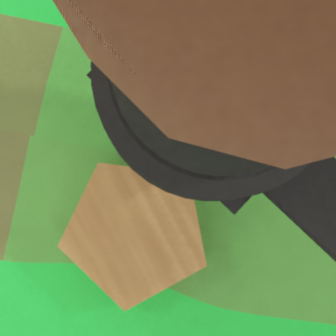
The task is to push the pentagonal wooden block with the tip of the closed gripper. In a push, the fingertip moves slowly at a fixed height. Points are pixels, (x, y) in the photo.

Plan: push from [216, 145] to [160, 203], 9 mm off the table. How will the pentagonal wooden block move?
It slides along with almost no turn.
